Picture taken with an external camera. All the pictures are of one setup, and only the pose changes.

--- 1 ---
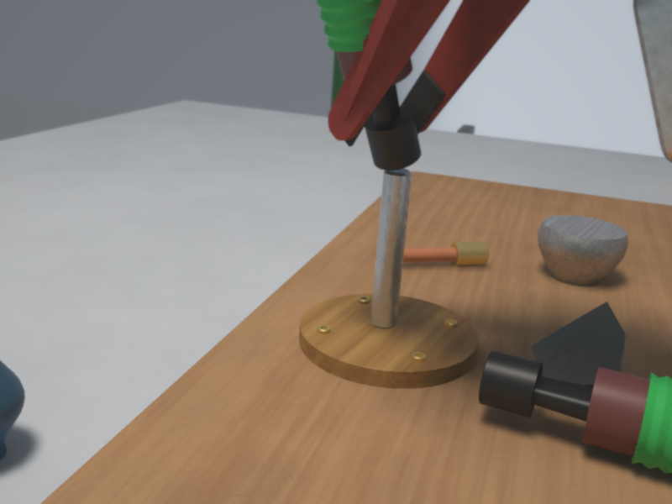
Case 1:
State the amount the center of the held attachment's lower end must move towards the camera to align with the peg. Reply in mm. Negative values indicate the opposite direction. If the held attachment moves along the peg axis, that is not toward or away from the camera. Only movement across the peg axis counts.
2
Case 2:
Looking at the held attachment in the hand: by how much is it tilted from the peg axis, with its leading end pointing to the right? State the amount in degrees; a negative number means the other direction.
16
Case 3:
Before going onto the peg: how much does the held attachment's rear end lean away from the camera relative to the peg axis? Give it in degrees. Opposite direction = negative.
-19
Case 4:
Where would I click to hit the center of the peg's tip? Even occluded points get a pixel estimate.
[398, 170]
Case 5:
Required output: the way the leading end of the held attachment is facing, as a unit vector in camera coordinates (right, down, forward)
[0.24, 0.78, 0.58]
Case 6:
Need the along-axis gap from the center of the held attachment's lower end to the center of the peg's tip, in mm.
4

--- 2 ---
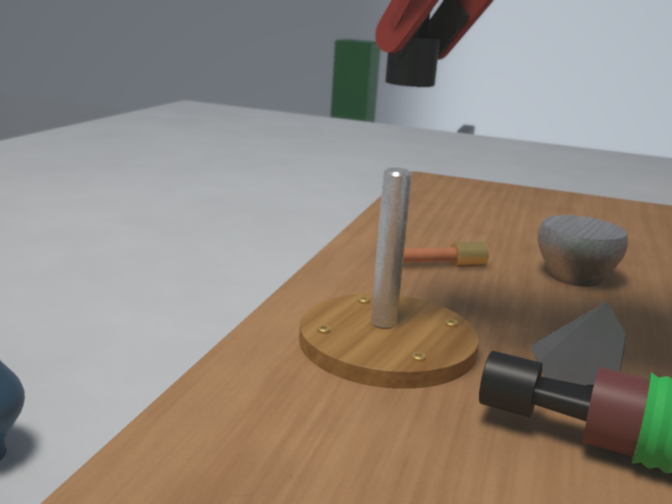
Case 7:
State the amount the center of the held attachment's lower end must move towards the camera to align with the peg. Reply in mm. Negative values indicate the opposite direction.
4
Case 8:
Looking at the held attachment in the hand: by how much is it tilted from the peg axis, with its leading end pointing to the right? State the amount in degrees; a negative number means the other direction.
0
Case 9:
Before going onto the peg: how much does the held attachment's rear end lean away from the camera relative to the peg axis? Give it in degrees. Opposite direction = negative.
0
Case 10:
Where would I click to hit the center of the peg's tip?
[398, 170]
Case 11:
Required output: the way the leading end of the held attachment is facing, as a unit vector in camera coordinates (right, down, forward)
[-0.07, 0.94, 0.33]
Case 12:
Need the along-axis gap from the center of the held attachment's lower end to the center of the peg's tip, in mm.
27

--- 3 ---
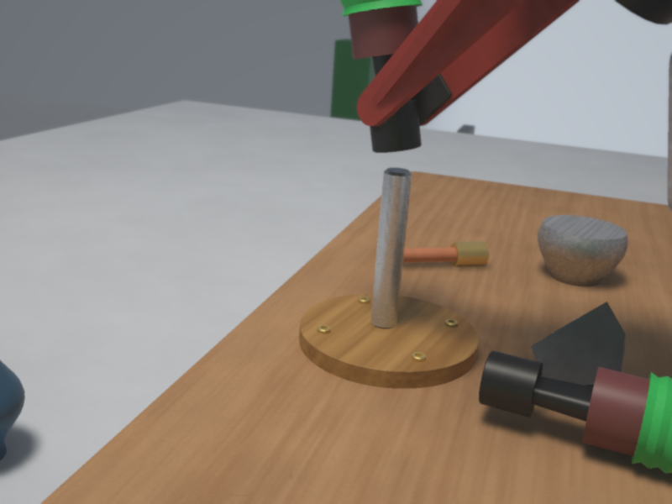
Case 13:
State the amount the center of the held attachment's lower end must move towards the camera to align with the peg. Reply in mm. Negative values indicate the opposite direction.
-1
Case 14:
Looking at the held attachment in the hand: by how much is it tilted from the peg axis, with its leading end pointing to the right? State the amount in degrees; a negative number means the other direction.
11
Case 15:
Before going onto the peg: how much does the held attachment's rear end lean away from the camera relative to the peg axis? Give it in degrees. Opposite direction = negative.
4
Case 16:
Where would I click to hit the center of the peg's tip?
[398, 170]
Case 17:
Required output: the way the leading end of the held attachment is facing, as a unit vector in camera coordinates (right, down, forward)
[0.13, 0.96, 0.25]
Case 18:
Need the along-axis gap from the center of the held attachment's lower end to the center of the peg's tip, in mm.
7

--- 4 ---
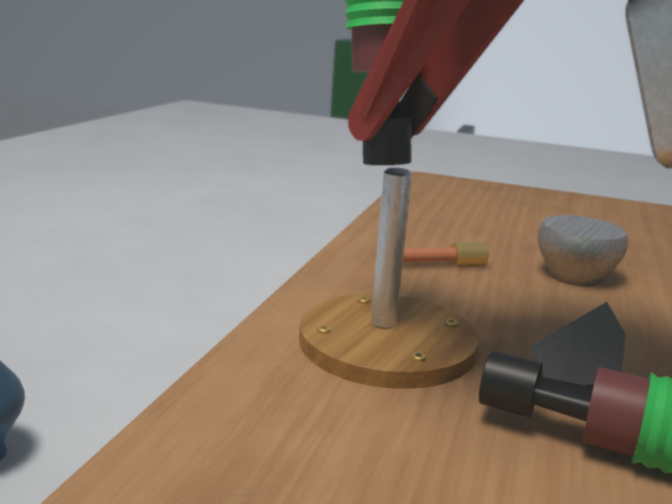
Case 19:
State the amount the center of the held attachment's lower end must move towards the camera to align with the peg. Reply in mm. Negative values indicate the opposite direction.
1
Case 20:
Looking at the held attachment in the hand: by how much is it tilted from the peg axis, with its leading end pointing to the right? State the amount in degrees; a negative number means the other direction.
6
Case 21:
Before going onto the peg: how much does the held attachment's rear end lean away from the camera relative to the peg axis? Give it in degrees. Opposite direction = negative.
7
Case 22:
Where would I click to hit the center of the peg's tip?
[398, 170]
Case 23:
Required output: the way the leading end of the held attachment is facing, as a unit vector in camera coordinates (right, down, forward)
[0.03, 0.98, 0.22]
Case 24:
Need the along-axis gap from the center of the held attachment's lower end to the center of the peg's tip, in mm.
2

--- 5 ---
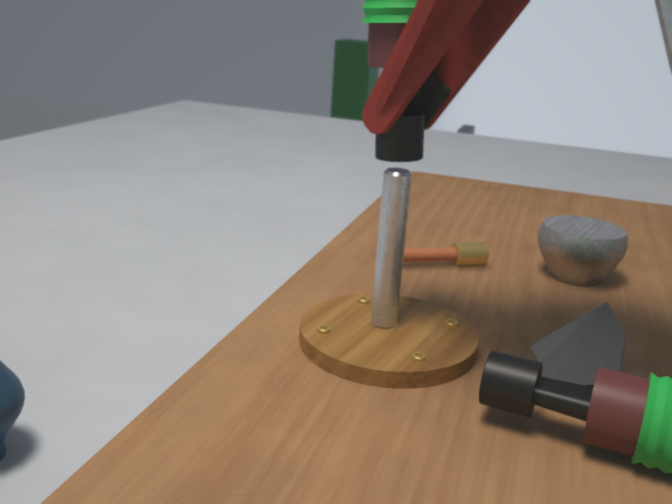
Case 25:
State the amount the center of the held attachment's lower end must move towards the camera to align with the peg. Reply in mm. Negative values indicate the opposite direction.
4
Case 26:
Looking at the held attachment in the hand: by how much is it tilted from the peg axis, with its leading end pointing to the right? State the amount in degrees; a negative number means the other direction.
4
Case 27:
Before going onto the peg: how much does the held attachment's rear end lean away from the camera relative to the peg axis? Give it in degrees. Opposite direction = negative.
1
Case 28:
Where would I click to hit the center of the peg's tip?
[398, 170]
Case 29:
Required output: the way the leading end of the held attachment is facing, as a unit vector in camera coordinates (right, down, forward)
[0.00, 0.95, 0.31]
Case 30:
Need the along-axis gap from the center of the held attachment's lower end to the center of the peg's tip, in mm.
3

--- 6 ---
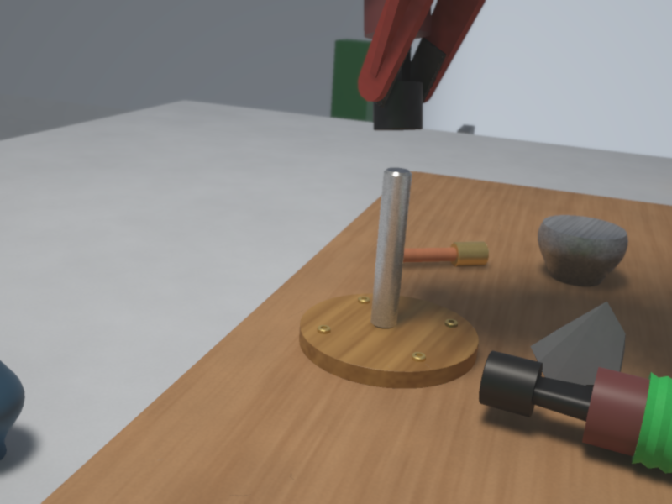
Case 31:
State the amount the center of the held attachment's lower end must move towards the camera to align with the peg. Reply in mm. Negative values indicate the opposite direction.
1
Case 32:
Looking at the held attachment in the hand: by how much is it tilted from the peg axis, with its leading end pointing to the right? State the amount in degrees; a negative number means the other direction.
6
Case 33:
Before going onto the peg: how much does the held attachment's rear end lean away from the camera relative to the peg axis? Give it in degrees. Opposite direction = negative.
11
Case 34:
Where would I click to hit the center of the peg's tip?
[398, 170]
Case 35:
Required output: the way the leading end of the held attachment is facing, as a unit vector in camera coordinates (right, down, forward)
[0.02, 0.99, 0.14]
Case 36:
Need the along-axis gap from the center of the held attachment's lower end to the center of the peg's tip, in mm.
13

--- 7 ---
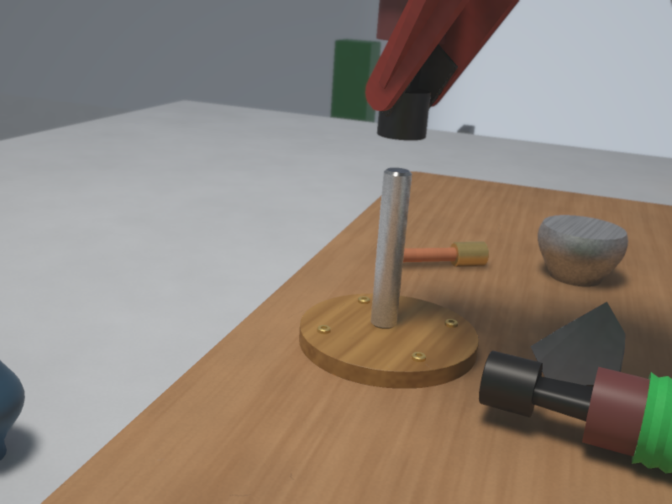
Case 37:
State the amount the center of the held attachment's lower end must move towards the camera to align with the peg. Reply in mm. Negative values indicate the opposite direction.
0
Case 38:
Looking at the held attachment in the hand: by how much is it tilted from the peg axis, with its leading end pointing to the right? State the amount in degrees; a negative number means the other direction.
0
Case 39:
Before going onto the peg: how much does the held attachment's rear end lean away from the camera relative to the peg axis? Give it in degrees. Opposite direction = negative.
0
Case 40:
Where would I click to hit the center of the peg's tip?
[398, 170]
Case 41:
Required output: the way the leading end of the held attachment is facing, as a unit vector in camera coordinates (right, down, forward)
[-0.07, 0.94, 0.34]
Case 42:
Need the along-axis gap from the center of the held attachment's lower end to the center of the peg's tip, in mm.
11

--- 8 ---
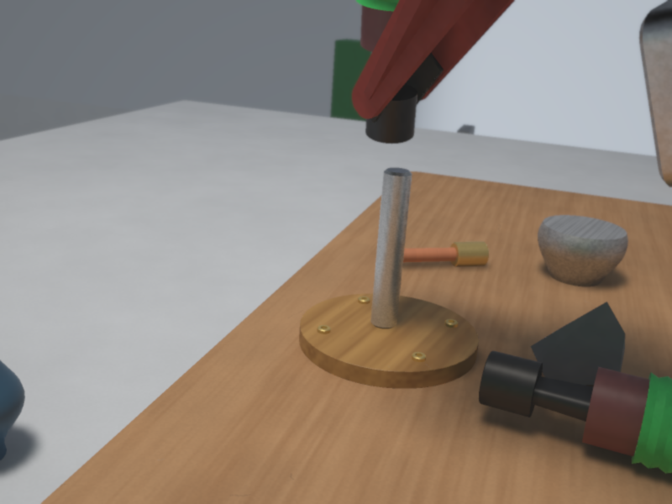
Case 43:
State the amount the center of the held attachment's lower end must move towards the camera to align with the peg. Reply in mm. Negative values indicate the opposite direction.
3
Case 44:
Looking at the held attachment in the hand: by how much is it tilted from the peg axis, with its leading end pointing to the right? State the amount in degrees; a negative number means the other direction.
1
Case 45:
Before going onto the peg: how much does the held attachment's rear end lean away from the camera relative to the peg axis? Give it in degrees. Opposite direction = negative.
-14
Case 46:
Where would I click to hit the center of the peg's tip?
[398, 170]
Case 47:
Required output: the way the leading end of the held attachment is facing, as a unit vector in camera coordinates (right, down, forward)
[-0.02, 0.83, 0.56]
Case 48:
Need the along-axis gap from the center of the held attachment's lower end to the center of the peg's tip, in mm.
11
